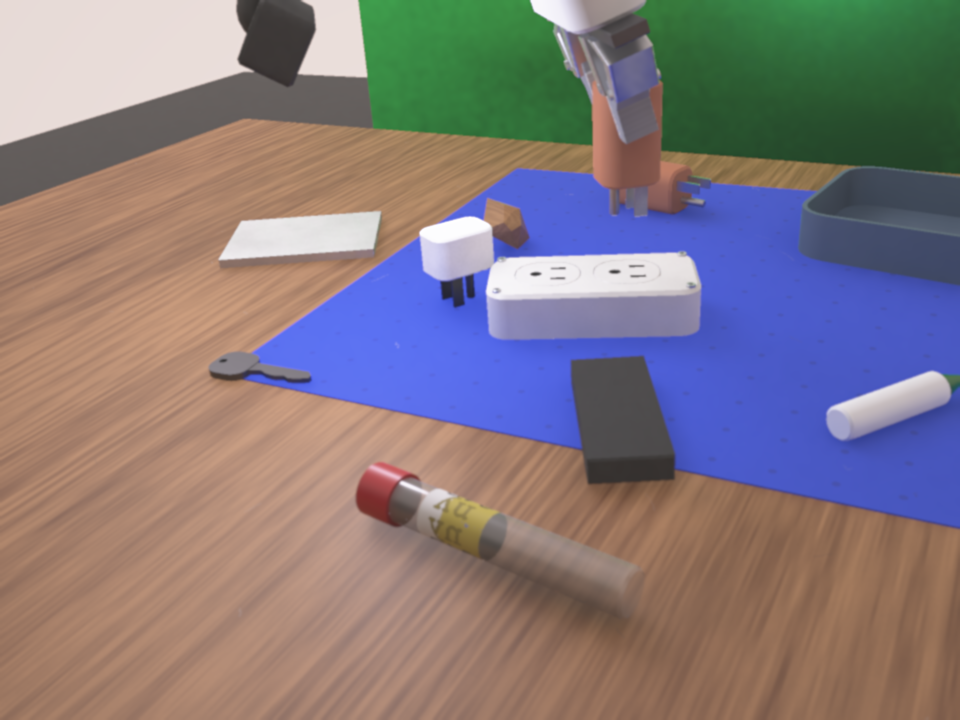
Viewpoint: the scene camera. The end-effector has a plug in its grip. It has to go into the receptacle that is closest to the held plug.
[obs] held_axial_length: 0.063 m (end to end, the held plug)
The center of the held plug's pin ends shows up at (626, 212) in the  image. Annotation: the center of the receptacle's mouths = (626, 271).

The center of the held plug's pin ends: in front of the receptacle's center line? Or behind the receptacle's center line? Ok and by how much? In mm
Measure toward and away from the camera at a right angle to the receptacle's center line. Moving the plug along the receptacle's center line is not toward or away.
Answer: behind, 4.5 mm
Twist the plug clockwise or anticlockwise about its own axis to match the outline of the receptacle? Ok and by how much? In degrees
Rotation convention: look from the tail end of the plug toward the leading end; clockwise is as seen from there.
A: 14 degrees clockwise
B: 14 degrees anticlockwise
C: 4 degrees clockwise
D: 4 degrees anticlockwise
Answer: A
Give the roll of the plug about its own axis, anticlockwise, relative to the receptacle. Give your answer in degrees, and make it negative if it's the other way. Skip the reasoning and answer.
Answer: 14
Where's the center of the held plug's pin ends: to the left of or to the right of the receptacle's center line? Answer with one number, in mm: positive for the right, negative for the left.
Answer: -0.5
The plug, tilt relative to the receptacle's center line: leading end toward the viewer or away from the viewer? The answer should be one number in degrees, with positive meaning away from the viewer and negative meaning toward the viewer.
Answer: 0
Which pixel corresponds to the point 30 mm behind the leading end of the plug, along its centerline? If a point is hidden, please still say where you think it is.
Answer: (626, 151)
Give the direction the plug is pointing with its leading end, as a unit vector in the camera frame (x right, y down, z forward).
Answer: [0.07, 0.88, 0.47]
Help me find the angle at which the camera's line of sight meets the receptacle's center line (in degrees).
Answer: 67 degrees
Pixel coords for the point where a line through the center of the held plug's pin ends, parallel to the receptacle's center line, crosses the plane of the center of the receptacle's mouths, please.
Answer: (625, 267)
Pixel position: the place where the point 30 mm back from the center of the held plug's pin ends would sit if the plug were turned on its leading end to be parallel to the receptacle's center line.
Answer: (626, 151)
